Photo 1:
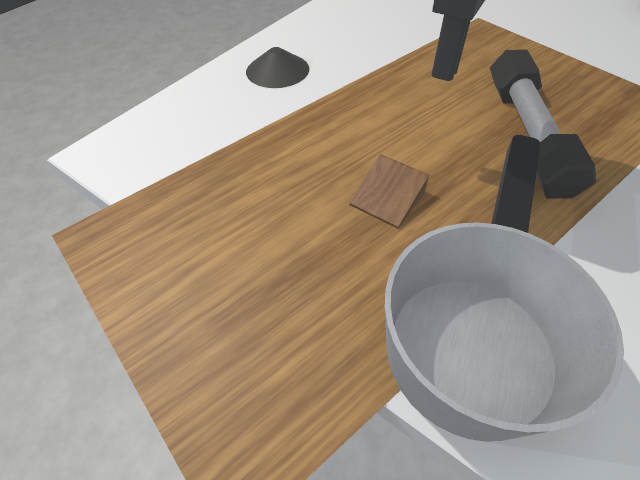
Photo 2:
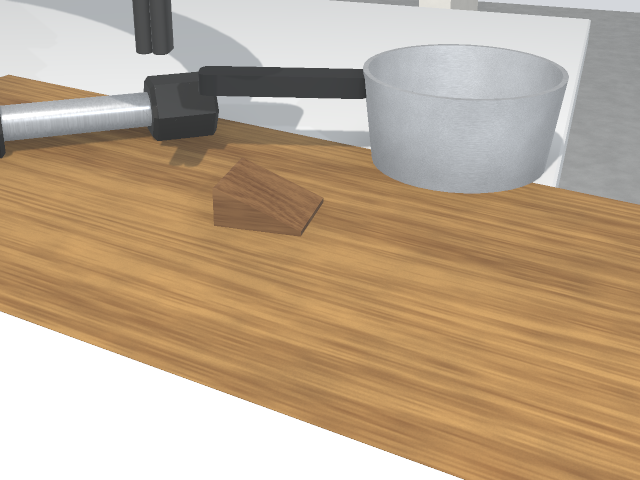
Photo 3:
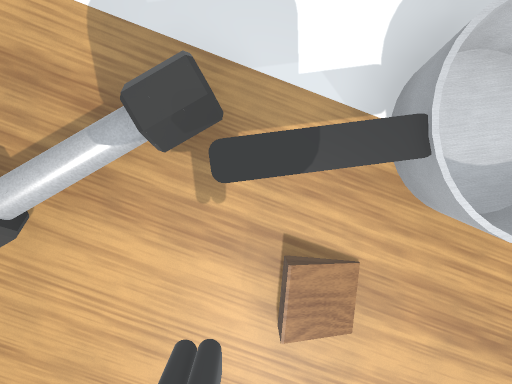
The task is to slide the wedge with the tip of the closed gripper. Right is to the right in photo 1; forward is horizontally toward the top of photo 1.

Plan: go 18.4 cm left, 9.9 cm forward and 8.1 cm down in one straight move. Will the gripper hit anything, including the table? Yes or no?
No
